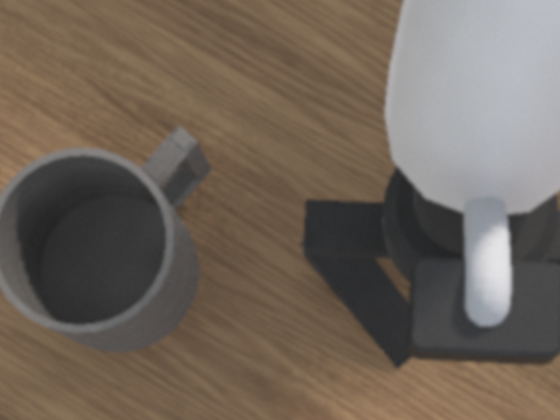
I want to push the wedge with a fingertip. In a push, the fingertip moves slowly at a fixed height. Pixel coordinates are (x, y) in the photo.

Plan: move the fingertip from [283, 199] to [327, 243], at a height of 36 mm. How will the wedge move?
It slides along with almost no turn.
